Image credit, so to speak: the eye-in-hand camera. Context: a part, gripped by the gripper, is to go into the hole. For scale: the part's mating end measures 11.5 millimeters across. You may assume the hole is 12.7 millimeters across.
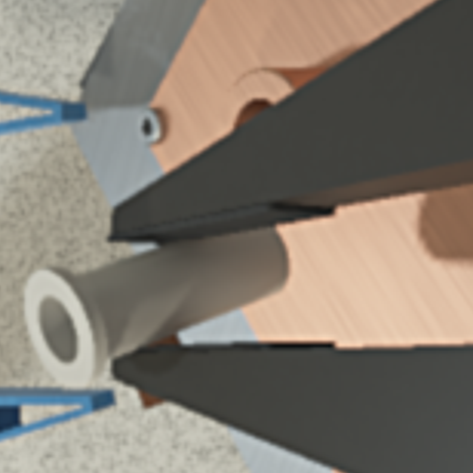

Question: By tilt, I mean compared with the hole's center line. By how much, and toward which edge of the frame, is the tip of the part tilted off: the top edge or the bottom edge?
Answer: 11° toward the top edge
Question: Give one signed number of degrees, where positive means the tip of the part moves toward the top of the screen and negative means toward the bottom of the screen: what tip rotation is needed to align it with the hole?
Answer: -11
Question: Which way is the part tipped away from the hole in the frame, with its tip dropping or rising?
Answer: rising
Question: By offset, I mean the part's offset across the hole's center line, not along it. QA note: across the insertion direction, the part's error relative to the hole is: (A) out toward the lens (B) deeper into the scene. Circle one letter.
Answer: A
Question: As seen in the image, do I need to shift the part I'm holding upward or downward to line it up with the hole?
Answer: upward
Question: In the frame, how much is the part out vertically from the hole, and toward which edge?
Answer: 15.5 mm, toward the bottom edge
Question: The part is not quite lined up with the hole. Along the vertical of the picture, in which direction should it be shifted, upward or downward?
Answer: Upward
